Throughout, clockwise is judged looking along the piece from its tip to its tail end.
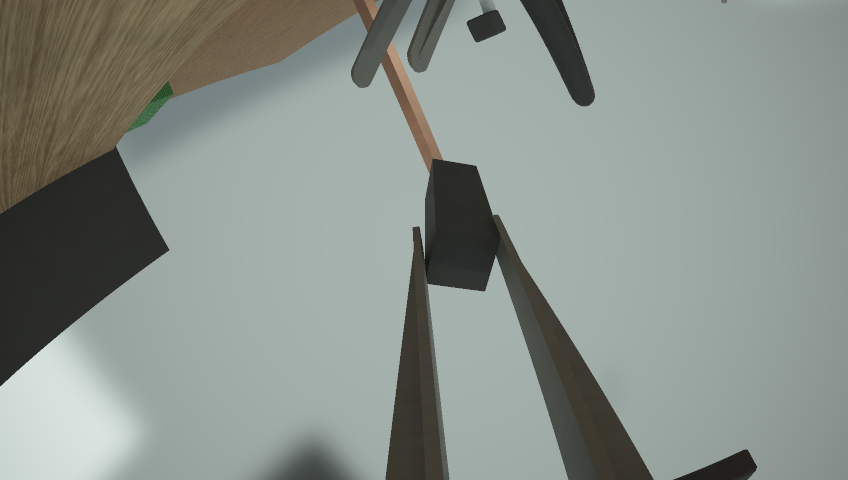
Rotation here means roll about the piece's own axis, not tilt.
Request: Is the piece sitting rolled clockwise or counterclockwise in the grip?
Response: counterclockwise
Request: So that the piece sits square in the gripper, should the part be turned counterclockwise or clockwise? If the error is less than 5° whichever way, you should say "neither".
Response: clockwise
